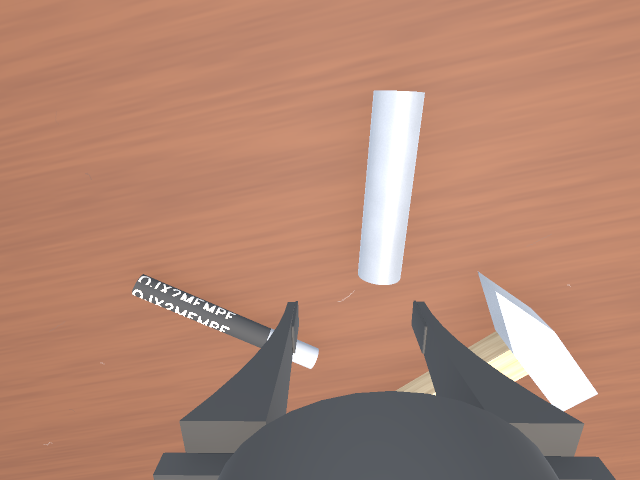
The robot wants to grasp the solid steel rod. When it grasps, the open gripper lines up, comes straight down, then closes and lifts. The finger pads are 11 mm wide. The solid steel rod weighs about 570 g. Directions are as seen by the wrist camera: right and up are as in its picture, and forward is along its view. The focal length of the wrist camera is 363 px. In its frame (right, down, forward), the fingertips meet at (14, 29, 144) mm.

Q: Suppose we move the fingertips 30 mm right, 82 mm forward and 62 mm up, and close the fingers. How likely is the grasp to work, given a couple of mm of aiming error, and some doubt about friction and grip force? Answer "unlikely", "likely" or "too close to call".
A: likely
